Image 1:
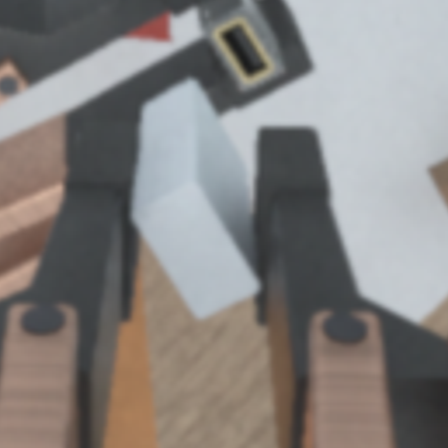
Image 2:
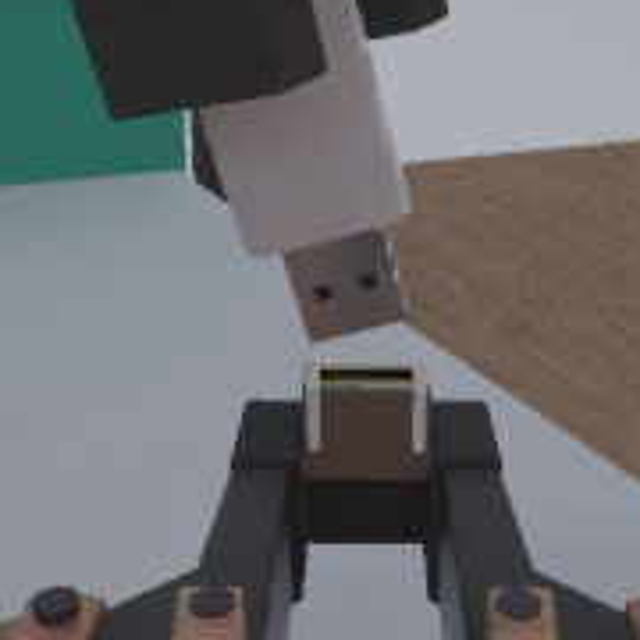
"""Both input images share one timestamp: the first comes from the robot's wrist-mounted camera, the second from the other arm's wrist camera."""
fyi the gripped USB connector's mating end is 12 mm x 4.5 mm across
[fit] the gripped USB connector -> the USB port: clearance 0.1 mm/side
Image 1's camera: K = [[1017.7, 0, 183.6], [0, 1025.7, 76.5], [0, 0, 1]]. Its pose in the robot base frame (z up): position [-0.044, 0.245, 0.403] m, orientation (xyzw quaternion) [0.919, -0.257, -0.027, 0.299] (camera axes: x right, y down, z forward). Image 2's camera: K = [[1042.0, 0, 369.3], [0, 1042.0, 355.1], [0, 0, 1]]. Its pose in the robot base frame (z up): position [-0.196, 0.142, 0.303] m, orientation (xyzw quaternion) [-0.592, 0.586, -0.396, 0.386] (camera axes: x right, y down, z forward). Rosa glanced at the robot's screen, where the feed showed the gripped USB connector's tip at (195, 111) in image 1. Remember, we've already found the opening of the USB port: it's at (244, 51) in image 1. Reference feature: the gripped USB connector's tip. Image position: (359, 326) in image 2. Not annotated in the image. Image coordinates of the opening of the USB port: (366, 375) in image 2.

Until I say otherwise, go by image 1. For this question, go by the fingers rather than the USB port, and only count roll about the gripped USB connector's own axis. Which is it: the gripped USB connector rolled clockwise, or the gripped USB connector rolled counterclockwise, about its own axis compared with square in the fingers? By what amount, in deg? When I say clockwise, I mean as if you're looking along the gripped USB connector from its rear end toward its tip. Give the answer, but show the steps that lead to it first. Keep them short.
Across its tip, its midline runs from (184, 117) to (206, 105)
Square in the fingers, that would run from (182, 111) to (208, 111)
So it's rolled about 31° counterclockwise
Answer: 31° counterclockwise
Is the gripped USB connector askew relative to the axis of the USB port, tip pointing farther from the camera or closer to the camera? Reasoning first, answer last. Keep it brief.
If it were straight, the gripped USB connector would be seen about 37° from end-on
It's seen about 21° from end-on
Its rear end leans 37 - 21 = 16° closer to the camera, so its tip points farther from the camera
Answer: farther
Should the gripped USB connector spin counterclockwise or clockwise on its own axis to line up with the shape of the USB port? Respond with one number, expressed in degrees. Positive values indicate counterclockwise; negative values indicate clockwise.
1
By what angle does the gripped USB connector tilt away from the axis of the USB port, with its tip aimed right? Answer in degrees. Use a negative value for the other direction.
3
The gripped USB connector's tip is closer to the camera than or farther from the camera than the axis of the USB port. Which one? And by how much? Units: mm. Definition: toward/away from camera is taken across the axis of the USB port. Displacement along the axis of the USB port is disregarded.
2.6 mm farther
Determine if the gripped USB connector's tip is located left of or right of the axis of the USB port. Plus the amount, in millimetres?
11.0 mm left
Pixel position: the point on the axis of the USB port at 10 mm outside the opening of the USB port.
(252, 81)
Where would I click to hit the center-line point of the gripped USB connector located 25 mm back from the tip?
(196, 169)
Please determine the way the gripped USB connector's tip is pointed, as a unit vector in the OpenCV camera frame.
[0.01, -0.33, 0.95]
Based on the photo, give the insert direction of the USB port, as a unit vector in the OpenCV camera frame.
[-0.10, -0.56, 0.82]
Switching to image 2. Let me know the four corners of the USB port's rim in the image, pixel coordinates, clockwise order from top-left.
(320, 367), (412, 368), (414, 383), (319, 382)
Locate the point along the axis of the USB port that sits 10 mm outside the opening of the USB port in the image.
(367, 304)
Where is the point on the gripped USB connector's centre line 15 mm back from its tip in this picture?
(323, 205)
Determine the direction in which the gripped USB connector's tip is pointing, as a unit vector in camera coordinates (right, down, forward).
[0.27, 0.90, 0.34]
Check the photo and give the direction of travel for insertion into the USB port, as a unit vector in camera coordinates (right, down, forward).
[-0.01, 0.92, 0.39]
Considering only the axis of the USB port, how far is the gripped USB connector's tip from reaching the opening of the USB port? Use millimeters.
11.3 mm
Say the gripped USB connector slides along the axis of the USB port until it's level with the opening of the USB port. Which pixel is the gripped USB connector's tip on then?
(359, 412)
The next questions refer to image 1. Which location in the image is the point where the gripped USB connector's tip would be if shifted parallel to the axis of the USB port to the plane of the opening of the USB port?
(189, 75)
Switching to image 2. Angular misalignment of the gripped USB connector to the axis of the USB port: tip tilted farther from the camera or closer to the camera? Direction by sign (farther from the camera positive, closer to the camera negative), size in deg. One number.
-2
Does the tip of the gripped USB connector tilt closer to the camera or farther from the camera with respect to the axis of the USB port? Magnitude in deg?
2° closer
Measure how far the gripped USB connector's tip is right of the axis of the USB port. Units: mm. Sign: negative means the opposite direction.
-0.9
